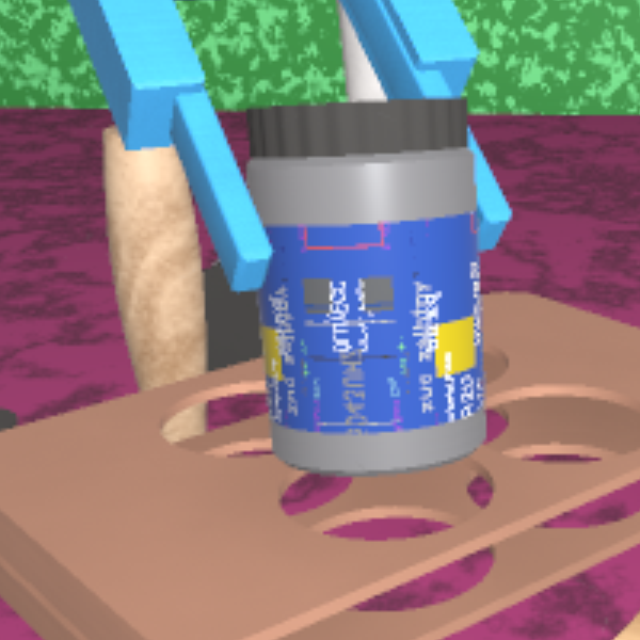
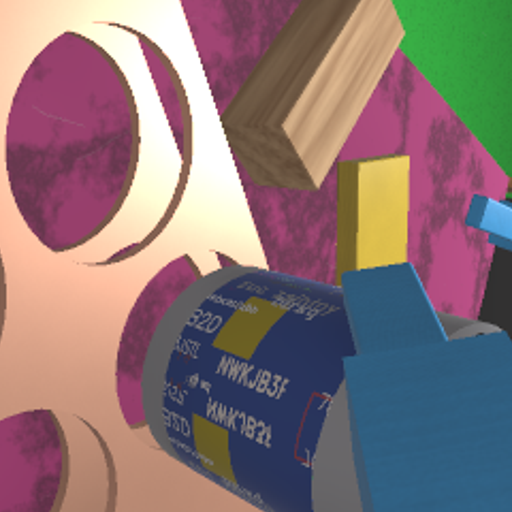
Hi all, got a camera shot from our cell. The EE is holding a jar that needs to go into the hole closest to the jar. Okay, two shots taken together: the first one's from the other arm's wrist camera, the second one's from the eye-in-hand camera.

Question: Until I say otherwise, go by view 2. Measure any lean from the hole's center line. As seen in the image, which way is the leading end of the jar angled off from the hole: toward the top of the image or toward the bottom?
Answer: top
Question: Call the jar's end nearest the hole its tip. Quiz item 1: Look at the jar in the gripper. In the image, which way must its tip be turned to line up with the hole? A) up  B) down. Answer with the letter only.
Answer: B
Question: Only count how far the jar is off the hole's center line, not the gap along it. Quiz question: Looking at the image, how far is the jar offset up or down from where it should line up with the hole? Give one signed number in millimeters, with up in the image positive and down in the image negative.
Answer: -1.2 mm
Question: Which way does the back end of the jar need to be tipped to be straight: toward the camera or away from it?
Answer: The back end needs to be tipped away from the camera.
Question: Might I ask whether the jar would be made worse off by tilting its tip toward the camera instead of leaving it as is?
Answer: No
